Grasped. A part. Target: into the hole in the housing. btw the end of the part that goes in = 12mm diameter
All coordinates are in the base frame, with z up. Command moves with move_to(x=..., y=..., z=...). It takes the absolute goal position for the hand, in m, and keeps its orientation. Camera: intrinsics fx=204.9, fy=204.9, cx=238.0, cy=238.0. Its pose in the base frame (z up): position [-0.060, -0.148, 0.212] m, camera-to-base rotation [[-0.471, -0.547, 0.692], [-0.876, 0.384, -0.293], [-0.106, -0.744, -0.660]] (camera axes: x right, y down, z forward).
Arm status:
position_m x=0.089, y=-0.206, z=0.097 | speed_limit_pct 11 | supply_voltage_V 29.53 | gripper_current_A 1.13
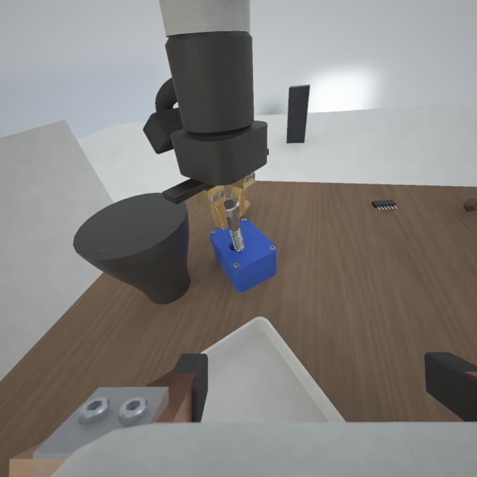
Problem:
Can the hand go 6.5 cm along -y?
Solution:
move_to(x=0.089, y=-0.271, z=0.097)

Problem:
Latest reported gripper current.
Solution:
1.13 A
